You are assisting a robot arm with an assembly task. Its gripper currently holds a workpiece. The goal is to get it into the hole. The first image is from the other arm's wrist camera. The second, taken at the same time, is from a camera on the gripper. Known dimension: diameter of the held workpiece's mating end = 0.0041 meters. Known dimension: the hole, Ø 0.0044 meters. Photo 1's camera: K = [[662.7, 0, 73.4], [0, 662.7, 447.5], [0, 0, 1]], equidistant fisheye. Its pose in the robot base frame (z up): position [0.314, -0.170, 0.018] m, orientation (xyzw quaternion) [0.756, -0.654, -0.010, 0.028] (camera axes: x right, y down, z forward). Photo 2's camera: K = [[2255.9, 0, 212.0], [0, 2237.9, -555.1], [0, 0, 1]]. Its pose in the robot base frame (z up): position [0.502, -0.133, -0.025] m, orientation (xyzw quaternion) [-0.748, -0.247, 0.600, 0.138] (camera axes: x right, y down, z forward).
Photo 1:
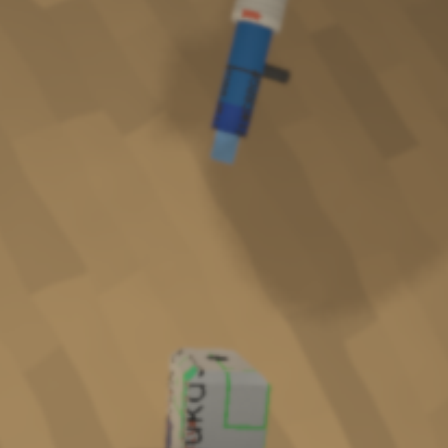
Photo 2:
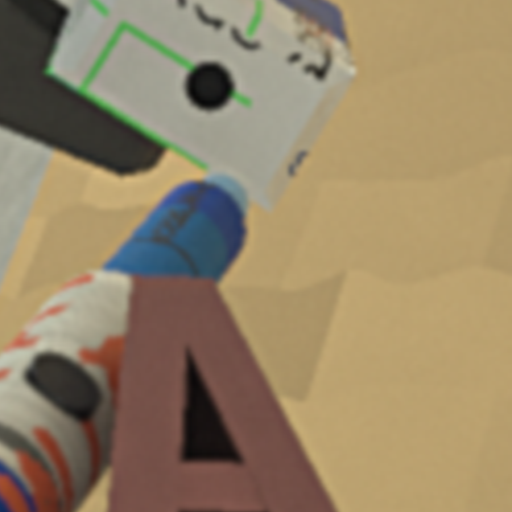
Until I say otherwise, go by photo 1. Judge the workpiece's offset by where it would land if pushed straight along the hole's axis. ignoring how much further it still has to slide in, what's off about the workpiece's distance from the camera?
it's too far

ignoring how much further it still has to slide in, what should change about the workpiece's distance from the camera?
make it closer

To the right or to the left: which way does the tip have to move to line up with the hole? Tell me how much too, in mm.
Right, 0.9 mm

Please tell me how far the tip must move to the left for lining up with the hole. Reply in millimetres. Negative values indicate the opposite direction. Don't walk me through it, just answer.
-0.9

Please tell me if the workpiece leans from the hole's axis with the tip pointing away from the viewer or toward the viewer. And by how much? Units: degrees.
Away, 8°
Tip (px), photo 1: [221, 160]
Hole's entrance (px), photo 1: [217, 358]
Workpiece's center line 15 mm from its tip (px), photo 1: [242, 80]
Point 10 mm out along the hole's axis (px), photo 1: [220, 303]
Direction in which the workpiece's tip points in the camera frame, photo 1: [-0.20, 0.85, 0.50]
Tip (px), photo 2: [221, 201]
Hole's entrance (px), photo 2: [209, 86]
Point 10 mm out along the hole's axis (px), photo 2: [207, 114]
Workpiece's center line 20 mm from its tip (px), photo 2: [135, 309]
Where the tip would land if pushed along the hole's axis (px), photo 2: [225, 86]
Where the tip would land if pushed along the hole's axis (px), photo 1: [212, 356]
